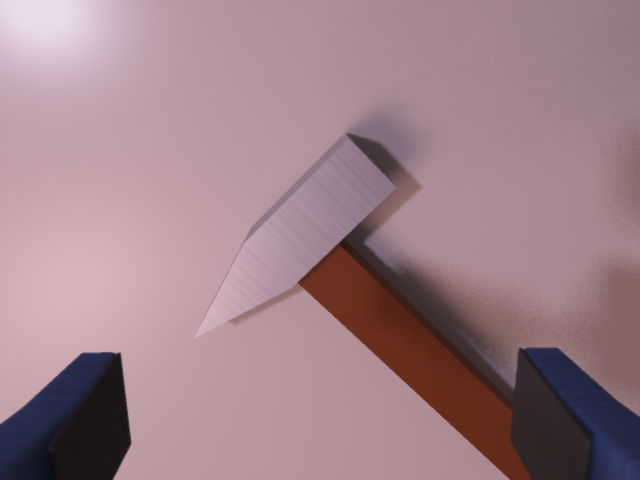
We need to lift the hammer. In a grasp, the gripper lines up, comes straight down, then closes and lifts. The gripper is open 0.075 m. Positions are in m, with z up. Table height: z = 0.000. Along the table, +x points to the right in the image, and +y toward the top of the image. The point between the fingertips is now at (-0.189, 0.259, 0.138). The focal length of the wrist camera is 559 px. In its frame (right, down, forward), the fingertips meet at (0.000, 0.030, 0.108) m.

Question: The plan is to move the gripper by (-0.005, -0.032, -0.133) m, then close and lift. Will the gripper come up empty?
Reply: Yes.
